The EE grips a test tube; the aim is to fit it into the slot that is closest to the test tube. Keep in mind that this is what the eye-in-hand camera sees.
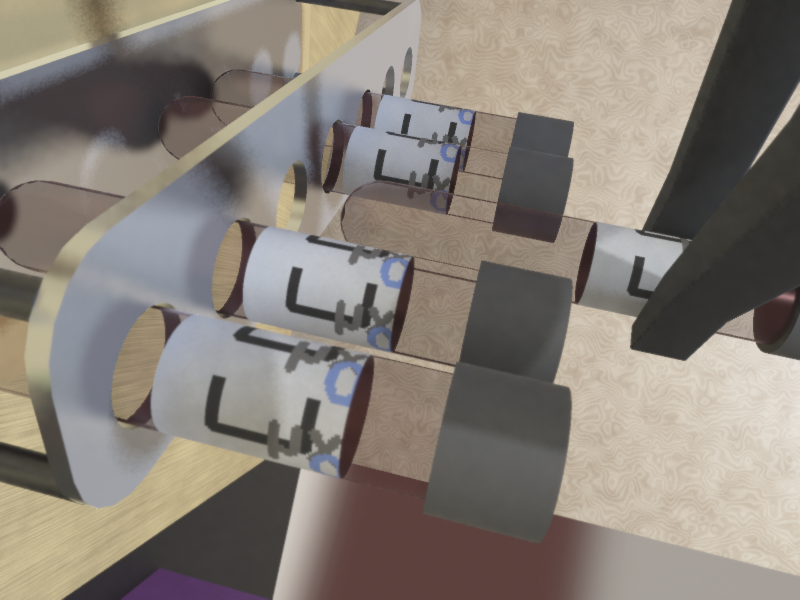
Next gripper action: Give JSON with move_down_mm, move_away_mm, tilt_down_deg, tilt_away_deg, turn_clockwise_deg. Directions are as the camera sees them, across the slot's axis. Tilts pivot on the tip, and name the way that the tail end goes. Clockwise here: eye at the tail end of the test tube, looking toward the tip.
{"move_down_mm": 0.0, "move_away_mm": 0.2, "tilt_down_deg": 0, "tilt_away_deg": 0, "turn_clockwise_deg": 0}

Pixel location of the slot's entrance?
[292, 203]

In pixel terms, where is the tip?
[342, 213]

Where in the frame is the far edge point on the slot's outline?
[305, 205]

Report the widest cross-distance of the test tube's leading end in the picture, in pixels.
16

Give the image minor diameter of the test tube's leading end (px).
4

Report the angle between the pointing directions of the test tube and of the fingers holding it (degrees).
90

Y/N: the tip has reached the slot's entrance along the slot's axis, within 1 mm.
No

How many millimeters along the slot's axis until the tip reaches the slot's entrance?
10.9 mm

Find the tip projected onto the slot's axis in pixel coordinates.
[343, 213]

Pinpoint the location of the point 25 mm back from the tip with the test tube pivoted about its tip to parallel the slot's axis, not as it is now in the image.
[462, 238]

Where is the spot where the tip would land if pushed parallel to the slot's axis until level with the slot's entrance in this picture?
[292, 203]
